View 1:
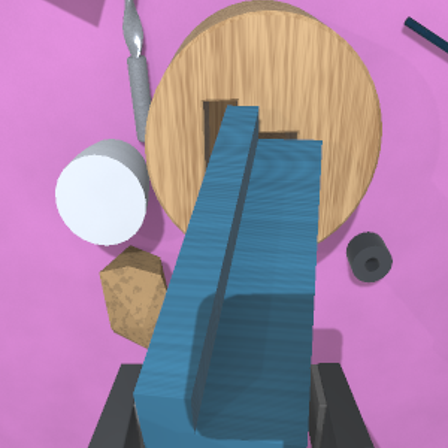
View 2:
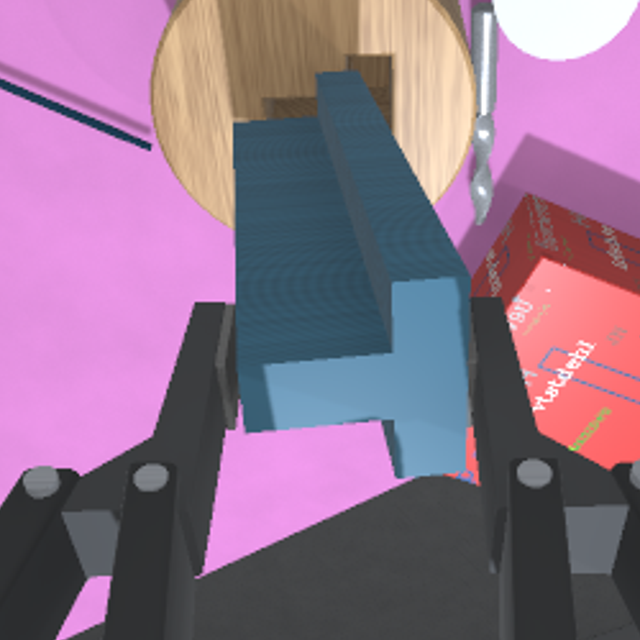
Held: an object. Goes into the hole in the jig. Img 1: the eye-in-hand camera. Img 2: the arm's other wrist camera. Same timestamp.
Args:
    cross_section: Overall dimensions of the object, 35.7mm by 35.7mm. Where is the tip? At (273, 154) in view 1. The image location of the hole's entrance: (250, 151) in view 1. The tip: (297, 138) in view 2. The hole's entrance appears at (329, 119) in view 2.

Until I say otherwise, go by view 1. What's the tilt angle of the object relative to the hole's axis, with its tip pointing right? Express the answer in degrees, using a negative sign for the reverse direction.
7
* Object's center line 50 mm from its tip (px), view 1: (261, 226)
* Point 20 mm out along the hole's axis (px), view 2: (326, 152)
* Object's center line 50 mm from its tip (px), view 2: (311, 197)
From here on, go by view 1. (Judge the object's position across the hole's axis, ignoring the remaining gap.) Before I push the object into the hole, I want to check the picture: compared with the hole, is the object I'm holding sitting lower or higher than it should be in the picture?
higher
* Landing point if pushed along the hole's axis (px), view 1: (272, 148)
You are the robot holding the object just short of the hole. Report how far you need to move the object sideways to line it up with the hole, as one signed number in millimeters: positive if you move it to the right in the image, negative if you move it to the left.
-8.6 mm
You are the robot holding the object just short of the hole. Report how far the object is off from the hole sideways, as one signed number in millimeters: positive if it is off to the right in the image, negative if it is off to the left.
+8.6 mm
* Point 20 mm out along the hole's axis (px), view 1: (252, 166)
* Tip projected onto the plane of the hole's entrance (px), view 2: (299, 124)
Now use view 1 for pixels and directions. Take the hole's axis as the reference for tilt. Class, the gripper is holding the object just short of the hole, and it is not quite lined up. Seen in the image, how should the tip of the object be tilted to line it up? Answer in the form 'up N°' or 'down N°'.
down 11°
